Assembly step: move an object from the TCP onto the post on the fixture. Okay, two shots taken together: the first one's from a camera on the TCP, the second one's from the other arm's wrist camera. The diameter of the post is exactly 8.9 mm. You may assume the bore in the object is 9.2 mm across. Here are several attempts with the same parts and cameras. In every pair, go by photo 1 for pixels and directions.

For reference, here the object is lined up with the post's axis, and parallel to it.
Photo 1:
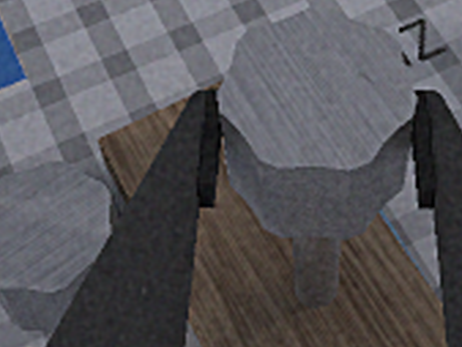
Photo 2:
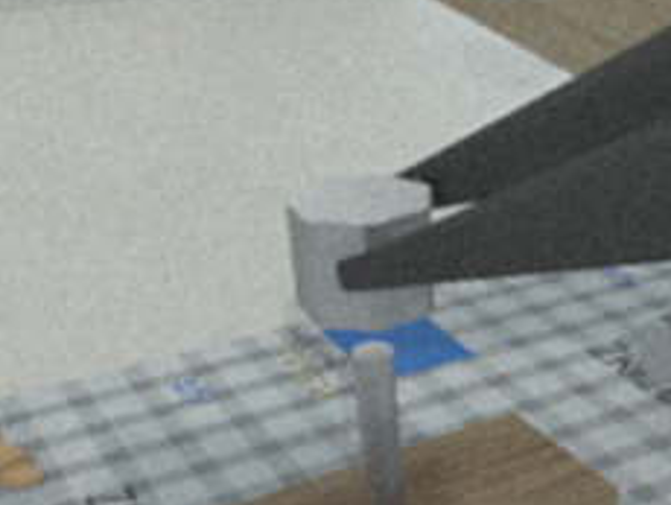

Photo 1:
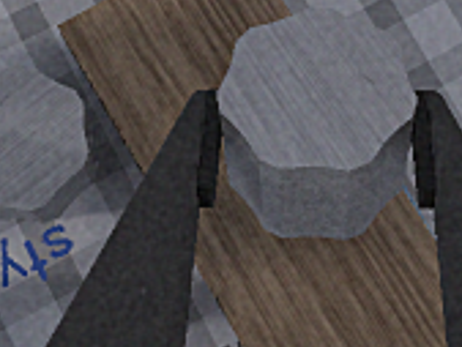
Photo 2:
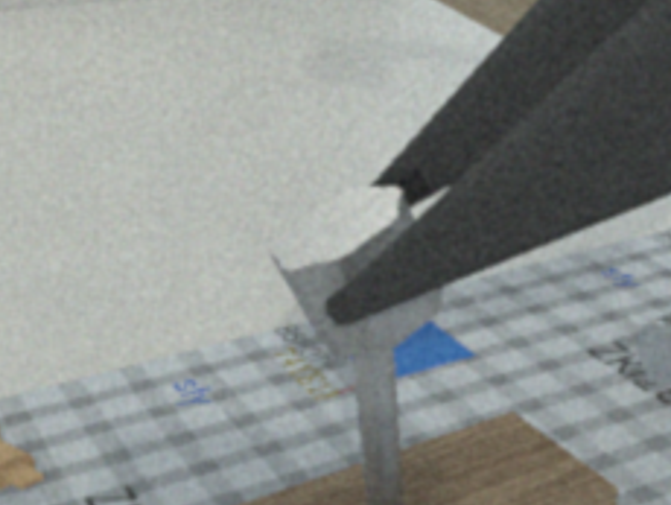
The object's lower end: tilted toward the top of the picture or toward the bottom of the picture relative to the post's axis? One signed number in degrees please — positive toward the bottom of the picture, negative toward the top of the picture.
20
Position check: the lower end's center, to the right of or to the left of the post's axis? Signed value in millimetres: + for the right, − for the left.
0.0
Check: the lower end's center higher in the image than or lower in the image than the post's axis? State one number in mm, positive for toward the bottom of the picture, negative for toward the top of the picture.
2.8
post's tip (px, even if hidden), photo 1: [311, 153]
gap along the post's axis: 8.3 mm

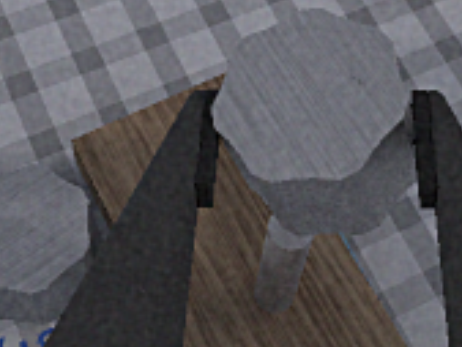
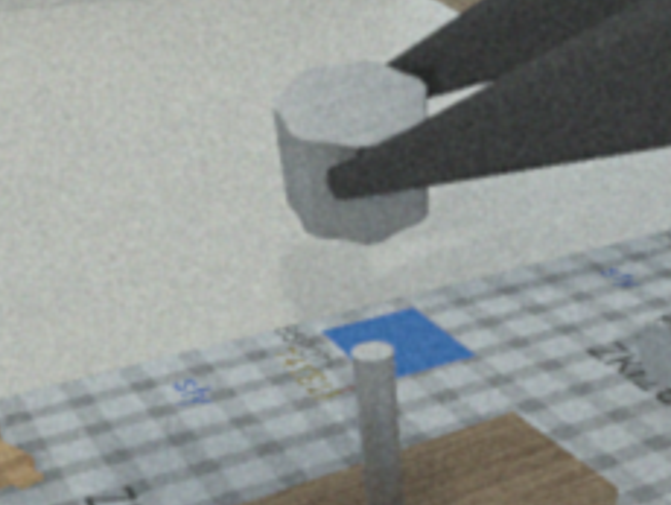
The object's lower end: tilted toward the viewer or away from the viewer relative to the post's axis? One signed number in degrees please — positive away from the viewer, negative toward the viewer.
5
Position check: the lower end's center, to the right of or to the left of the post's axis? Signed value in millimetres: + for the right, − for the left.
3.6
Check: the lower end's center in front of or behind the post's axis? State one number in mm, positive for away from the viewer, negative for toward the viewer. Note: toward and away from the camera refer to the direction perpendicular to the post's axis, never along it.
1.1
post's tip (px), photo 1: [291, 227]
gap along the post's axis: 32.2 mm

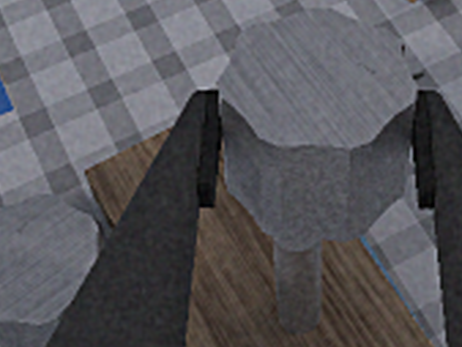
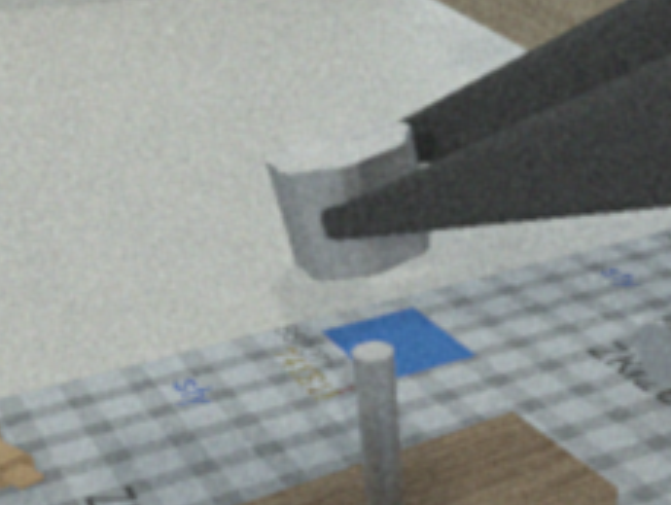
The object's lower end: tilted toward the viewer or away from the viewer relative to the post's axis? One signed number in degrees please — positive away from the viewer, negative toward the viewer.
-10
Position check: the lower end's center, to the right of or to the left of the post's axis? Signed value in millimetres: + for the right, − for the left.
3.4
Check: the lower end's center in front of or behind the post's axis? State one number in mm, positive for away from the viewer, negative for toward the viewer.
-0.2
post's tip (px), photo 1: [296, 228]
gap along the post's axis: 21.3 mm
